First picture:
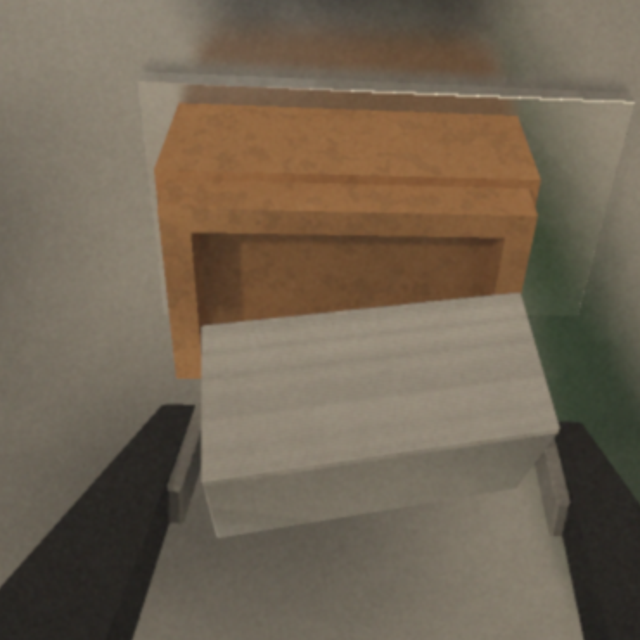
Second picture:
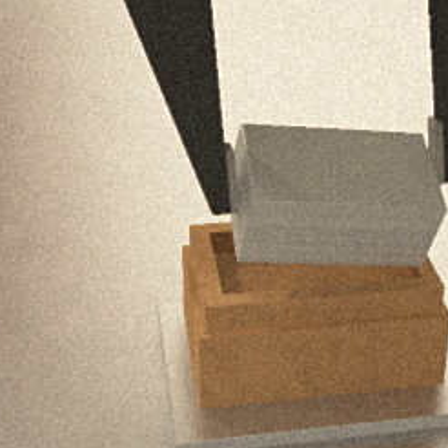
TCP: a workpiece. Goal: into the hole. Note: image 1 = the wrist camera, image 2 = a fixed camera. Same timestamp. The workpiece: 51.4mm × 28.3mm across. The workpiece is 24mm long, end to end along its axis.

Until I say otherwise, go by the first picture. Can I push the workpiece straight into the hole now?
Not yet. Tilt the workpiece's tail end 7° to the left and 18° nearer to the camera, pivoting on its leading end. Move the workpiece 2 mm to the left and 1 mm nearer to the camera. Then guide it straight in.

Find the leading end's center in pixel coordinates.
(361, 345)

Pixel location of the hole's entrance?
(348, 301)

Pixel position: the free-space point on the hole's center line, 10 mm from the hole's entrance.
(348, 342)

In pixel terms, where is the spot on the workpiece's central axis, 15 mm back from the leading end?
(373, 431)

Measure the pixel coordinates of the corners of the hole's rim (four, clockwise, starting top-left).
(190, 232), (505, 237), (482, 359), (201, 360)

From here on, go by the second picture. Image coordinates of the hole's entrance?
(312, 254)

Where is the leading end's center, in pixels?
(322, 224)

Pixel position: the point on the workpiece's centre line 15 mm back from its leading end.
(335, 187)

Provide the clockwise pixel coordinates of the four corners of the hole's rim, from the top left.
(208, 232), (391, 218), (421, 277), (223, 294)

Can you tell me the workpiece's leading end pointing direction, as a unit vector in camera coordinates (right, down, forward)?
[-0.22, 0.72, 0.66]

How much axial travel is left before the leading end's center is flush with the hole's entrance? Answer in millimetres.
10 mm

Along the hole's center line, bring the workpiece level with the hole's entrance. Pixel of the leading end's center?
(320, 255)

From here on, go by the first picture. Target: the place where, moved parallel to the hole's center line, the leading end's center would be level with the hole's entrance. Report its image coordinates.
(360, 305)

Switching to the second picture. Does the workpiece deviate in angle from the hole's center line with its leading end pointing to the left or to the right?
left

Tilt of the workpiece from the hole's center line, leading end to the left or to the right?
left
